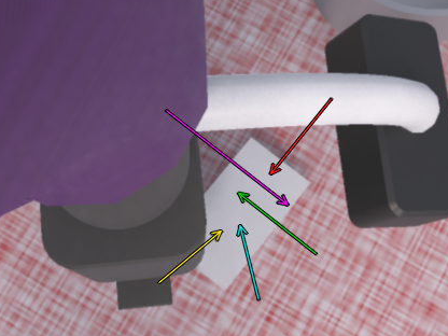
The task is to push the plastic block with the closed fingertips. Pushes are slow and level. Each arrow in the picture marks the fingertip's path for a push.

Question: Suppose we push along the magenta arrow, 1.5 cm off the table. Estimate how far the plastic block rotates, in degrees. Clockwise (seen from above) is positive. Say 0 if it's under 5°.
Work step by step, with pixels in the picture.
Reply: The push goes from (166, 110) to (287, 204).
In the picture, it goes mostly right.
The center of mass is at (237, 214).
The push's line passes above the center of mass.
Pushing right, above the center of mass, turns it clockwise.
Answer: 56
